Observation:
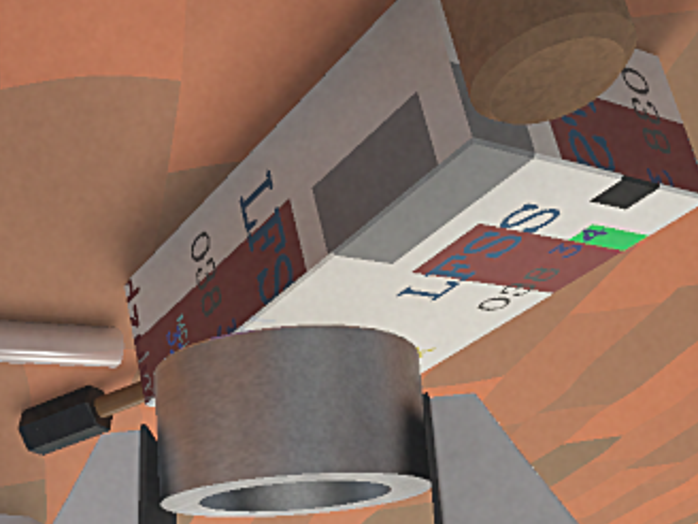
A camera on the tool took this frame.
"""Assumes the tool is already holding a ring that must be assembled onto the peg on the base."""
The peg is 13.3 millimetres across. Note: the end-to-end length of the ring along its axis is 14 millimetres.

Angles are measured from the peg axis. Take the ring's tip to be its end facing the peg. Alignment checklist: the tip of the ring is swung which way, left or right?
right
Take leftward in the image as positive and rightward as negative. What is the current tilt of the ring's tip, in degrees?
-8.5°
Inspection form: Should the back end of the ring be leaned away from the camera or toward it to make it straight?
The back end should be leaned 4.4° toward the camera.
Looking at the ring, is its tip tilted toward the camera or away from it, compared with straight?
toward
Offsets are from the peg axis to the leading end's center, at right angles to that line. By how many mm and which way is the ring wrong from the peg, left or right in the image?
29.9 mm left
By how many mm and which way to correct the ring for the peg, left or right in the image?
29.9 mm right
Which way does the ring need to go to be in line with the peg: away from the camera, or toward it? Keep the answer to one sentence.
It needs to go toward the camera.
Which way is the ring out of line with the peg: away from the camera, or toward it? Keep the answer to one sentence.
It is out of line away from the camera.
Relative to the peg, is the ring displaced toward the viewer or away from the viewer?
Away from the viewer
